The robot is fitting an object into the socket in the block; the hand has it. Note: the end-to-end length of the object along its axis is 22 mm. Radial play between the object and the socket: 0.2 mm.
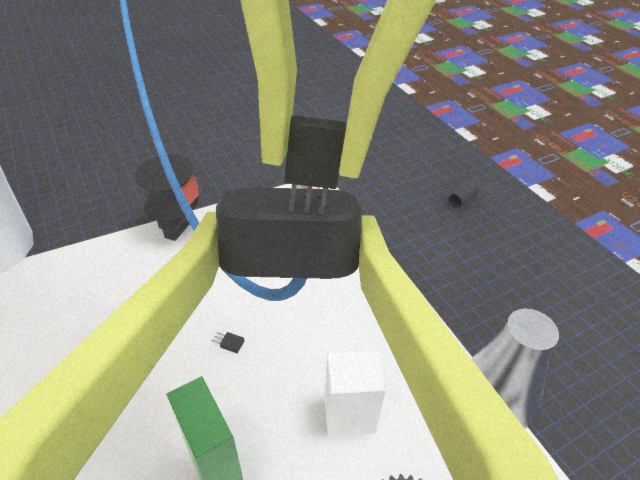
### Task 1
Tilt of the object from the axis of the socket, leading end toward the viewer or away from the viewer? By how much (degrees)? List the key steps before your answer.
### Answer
If it were straight, the object would be seen about 69° from end-on
It's seen about 59° from end-on
Its back end leans 69 - 59 = 10° toward the viewer, so its leading end points away from the viewer
Final answer: 10 degrees away

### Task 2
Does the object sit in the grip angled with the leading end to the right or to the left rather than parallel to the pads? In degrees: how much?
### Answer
0 degrees

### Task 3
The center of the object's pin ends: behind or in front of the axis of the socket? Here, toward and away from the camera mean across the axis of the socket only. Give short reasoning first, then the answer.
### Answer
Leading end at [306, 211], socket at [306, 197]
Gap along the axis ≈ 0.6 mm
Pushed straight in, it lands at [306, 213]
Its miss has a component of 16.7 px toward the viewer
Scale that way ≈ 1.47 px/mm
Offset = 16.7 / 1.47 = 11.4 mm
Final answer: In front

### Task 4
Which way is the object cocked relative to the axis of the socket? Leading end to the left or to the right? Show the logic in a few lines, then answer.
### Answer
Leading end at [306, 211]
20 mm back along its center line: [317, 129]
If it were straight, that would be at [307, 123]
The difference has a component of 9.7 px to the right
At about 4.75 px/mm, that's 9.7 / 4.75 = 2.0 mm
Its back end leans asin(2.0 / 20) = 6° that way, so its leading end points to the left
Final answer: Left

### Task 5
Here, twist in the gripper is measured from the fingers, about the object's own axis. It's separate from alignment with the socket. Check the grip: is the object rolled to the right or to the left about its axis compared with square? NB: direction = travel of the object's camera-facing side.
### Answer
Right
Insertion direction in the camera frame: [-0.02, 0.91, 0.42]
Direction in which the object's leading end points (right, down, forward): [-0.13, 0.82, 0.55]
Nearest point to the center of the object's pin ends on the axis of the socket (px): [306, 194]
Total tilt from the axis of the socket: 11 degrees
